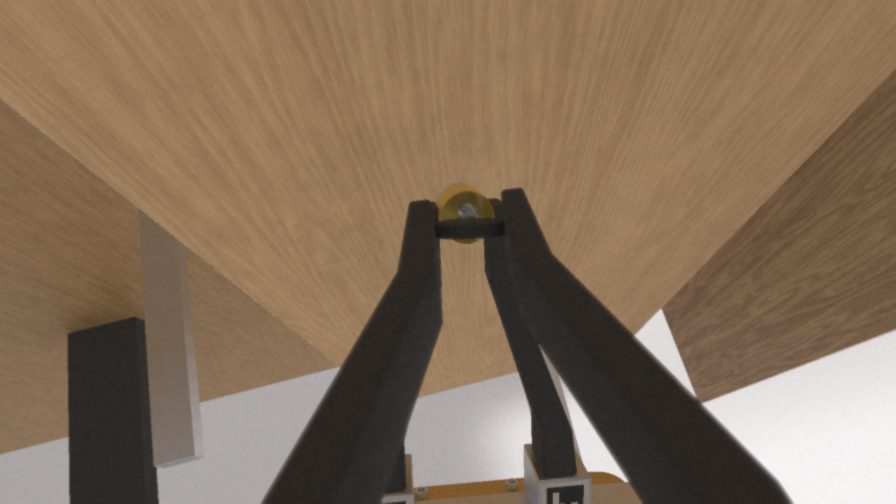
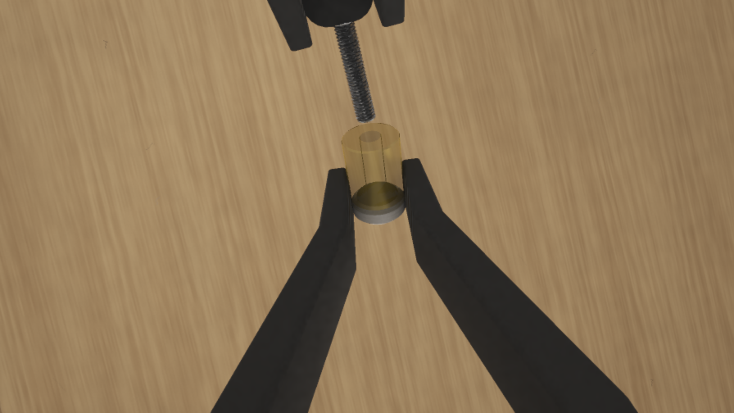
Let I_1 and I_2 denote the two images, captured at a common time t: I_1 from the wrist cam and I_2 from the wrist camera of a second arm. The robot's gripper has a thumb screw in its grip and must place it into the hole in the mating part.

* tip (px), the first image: (467, 212)
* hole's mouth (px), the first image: (467, 218)
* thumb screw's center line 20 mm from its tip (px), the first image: (469, 222)
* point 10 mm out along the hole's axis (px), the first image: (472, 225)
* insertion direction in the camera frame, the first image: [-0.09, -0.24, 0.97]
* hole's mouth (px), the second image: (370, 136)
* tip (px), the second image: (366, 118)
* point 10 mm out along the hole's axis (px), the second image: (365, 99)
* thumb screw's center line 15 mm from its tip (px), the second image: (352, 59)
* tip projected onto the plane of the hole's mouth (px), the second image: (368, 132)
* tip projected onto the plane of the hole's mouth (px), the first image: (466, 209)
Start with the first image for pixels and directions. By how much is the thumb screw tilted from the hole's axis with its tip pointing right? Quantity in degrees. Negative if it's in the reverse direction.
6
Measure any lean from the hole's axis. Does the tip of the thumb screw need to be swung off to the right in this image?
No.
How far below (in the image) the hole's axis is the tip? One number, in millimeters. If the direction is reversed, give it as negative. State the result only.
-2
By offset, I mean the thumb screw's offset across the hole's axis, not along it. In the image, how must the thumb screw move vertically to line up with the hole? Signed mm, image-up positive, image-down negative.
-2 mm
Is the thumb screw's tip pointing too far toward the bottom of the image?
Yes
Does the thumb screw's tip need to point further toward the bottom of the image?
No
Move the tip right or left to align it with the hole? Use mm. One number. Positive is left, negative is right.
0
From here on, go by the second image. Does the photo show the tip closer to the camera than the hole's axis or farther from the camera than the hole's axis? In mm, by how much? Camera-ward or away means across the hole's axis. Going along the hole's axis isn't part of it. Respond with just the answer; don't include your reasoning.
2 mm farther
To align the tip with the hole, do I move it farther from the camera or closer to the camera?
closer
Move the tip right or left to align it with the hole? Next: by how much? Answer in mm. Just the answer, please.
0 mm
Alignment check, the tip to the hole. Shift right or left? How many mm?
0 mm
